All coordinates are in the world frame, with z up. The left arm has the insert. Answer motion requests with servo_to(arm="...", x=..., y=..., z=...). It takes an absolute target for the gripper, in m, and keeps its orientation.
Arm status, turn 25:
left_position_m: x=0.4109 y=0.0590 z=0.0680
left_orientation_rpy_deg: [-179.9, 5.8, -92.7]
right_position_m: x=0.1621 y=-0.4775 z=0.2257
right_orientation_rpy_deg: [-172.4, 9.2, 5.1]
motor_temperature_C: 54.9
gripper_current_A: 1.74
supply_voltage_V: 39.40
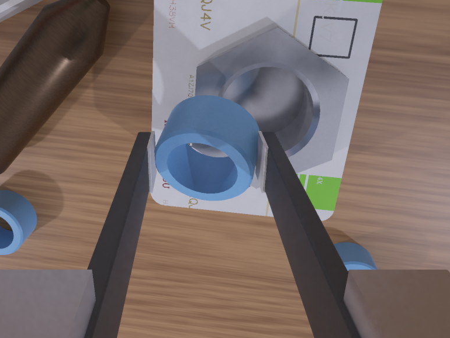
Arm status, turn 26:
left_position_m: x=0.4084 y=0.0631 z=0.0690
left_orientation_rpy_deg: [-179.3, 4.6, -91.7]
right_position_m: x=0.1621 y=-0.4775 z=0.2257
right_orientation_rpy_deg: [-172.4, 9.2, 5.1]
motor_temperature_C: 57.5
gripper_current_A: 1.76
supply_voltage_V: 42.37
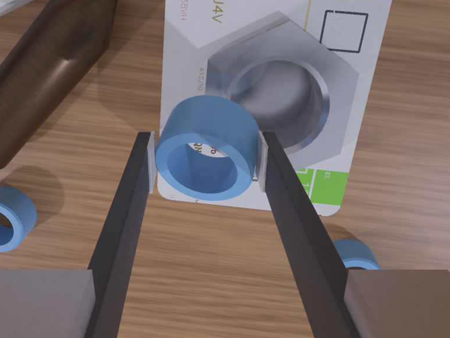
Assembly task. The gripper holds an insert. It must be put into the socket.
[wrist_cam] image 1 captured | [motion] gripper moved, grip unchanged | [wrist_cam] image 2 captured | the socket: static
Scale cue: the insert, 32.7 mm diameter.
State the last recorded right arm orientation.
[-172.4, 9.2, 5.1]
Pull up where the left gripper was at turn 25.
x=0.4109 y=0.0590 z=0.0680
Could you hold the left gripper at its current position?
servo_to(arm="left", x=0.4084, y=0.0631, z=0.0690)
